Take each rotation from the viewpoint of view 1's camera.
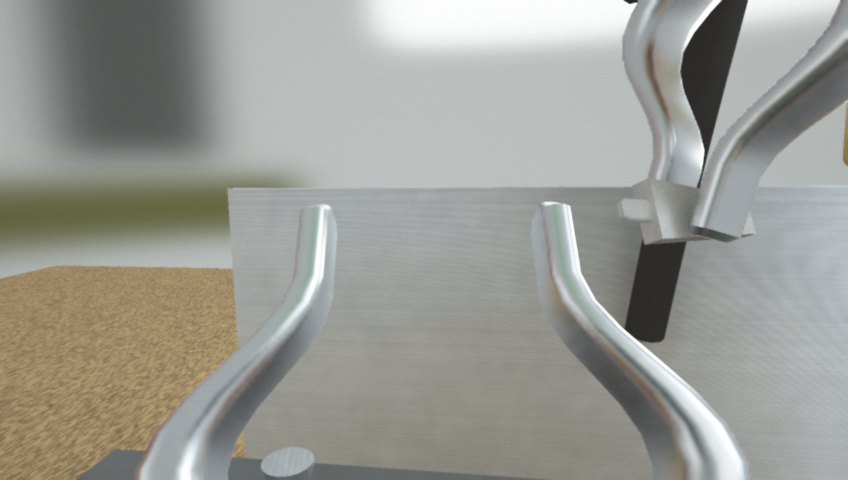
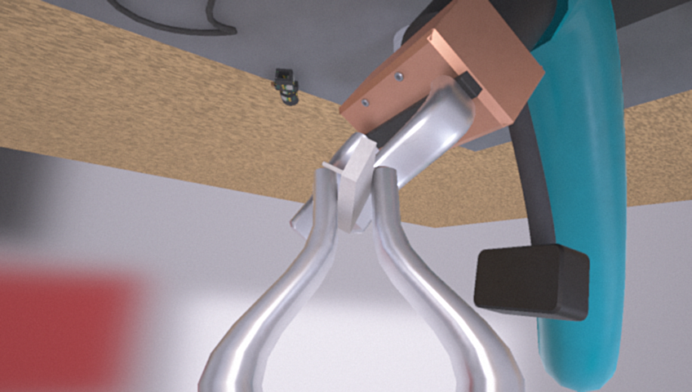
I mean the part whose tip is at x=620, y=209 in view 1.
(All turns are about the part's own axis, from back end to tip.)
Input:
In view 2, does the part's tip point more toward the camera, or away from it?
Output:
away
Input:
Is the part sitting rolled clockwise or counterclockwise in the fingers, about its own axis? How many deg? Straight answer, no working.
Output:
counterclockwise, 27°
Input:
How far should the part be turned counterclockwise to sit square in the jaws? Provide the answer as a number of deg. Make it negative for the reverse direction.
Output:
-27
